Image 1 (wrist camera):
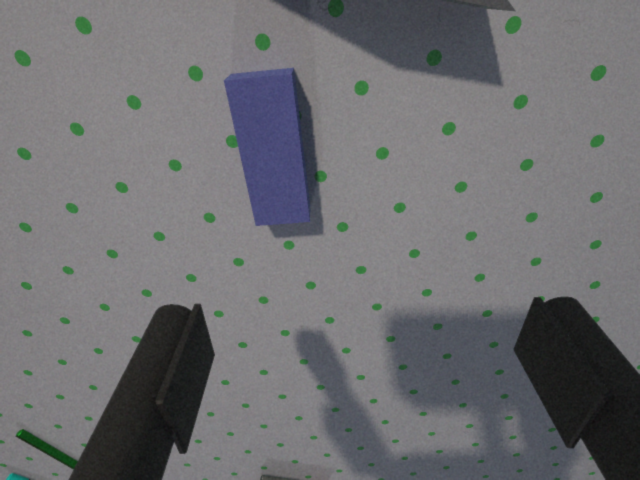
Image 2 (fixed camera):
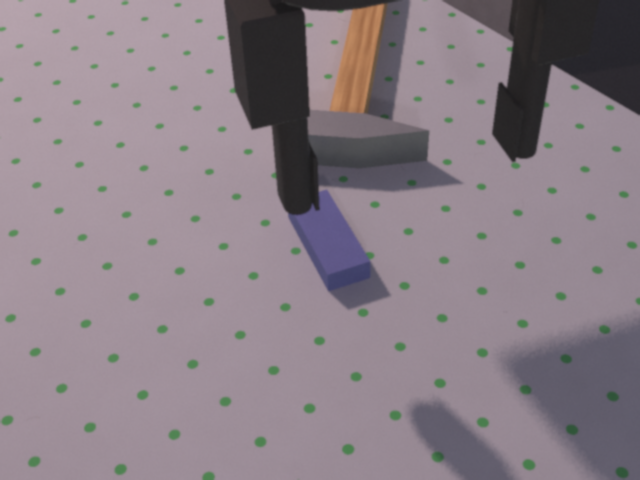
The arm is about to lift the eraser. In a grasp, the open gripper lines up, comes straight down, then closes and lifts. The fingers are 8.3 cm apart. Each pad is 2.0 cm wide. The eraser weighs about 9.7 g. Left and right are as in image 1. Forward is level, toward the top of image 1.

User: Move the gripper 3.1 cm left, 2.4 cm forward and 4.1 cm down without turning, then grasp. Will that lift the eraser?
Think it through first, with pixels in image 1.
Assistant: Open fingertips: (132, 180) and (389, 174)
Their height above the table: 2.1 cm
Way in: clear.
Between the pads: nothing. They close 1.0 cm short of it.
Answer: No

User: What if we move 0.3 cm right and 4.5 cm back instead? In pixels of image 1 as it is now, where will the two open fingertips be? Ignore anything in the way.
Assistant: (240, 423) and (490, 419)

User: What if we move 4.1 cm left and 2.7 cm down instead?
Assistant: (101, 268) and (356, 262)

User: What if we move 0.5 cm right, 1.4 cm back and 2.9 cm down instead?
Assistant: (250, 295) and (486, 290)

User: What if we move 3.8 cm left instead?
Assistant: (67, 329) and (379, 324)

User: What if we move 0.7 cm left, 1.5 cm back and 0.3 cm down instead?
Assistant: (195, 357) and (478, 352)

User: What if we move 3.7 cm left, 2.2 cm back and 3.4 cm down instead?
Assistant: (142, 301) and (363, 296)

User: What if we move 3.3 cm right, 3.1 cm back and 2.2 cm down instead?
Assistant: (328, 342) and (558, 338)
